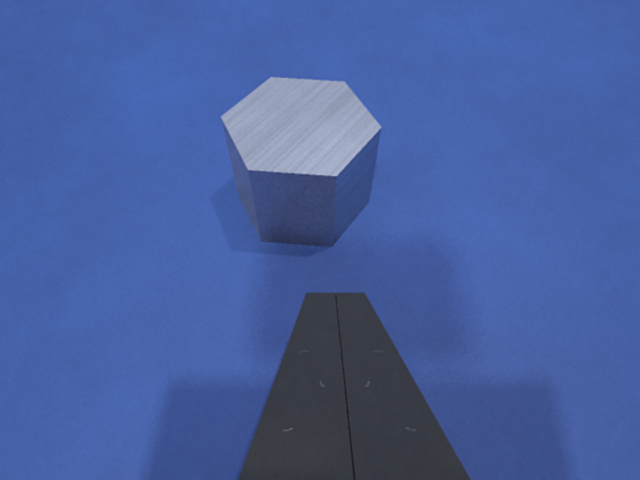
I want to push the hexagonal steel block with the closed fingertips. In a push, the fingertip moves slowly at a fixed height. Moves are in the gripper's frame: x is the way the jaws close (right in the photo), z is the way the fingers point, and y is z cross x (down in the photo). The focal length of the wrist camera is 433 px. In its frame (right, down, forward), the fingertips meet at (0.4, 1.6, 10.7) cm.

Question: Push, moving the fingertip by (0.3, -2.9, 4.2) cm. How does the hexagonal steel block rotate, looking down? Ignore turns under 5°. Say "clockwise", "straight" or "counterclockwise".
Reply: counterclockwise

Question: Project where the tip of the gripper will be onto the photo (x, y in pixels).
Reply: (339, 155)

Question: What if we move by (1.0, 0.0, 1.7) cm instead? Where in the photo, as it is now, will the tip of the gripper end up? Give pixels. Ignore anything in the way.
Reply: (367, 274)

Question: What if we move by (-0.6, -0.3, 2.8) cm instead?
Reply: (311, 248)
